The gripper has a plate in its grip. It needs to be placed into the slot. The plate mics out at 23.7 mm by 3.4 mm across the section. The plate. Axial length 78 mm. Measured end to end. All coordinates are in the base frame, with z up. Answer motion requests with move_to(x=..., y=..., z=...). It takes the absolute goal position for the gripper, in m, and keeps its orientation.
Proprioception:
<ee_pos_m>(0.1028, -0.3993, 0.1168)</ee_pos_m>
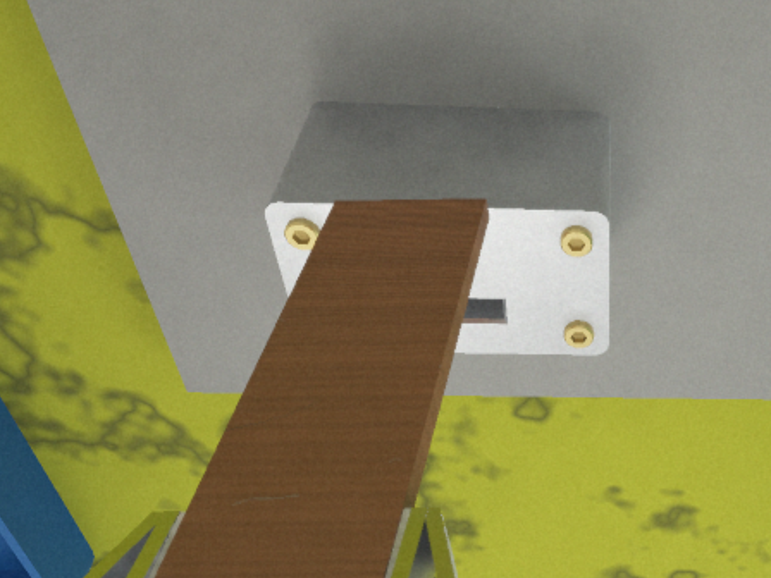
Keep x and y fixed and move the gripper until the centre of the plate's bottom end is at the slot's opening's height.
move_to(x=0.1028, y=-0.3993, z=0.1120)
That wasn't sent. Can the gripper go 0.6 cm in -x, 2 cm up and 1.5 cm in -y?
move_to(x=0.0968, y=-0.4143, z=0.1368)
